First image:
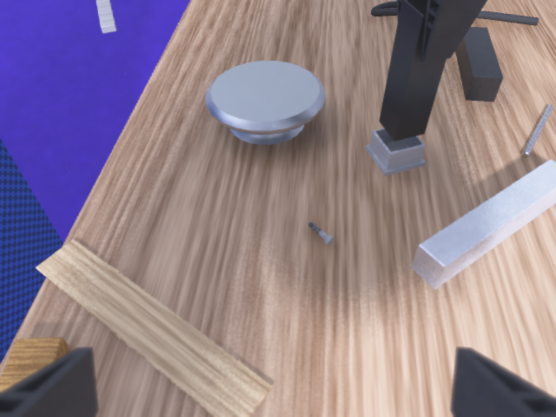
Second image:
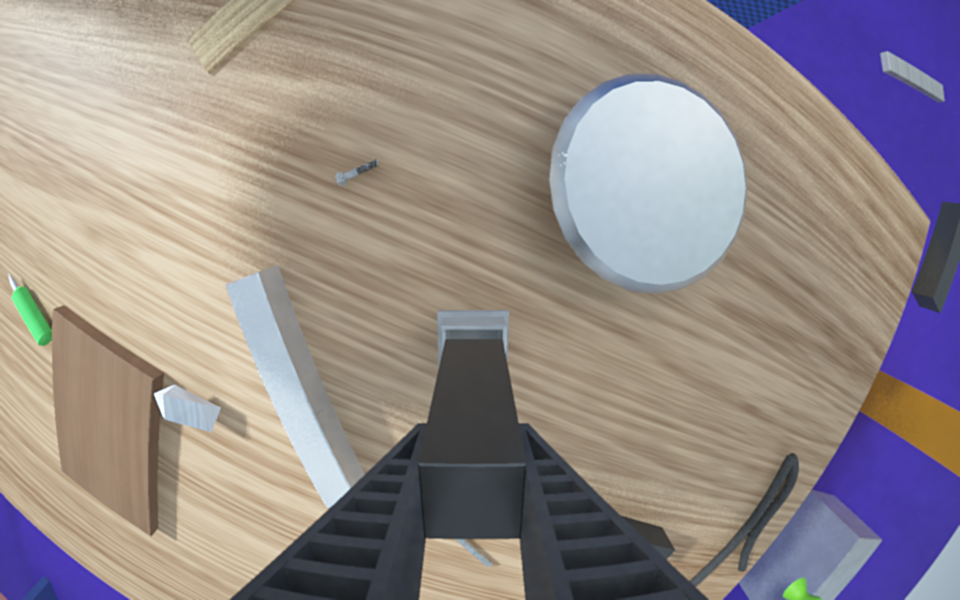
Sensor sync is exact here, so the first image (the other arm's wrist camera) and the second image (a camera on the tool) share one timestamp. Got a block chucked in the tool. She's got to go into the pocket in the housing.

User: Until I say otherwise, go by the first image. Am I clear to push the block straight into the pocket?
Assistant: Yes. It's lined up and straight, so push it straight in.

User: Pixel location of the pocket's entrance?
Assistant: (398, 137)

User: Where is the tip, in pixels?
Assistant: (401, 128)

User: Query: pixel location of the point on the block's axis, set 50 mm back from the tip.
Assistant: (419, 50)

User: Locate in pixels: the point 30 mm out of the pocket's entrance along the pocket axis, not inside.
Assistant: (407, 94)

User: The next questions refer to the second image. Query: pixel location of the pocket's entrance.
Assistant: (473, 357)

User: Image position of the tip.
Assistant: (474, 365)

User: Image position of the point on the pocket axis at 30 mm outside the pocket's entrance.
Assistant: (476, 392)

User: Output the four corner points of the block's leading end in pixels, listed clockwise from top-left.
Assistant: (445, 338), (502, 338), (501, 390), (446, 390)

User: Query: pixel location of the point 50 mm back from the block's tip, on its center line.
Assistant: (473, 441)

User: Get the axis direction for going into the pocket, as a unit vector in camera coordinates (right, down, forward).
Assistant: [-0.03, -0.21, 0.98]

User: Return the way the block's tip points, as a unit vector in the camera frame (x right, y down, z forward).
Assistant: [0.00, -0.21, 0.98]

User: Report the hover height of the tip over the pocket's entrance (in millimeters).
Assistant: 7 mm

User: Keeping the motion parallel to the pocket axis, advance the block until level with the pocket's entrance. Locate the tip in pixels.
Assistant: (473, 358)

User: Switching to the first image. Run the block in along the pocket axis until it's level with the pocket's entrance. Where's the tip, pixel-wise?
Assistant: (399, 137)

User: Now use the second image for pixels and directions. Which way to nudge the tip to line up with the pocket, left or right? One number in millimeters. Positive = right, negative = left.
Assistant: 0
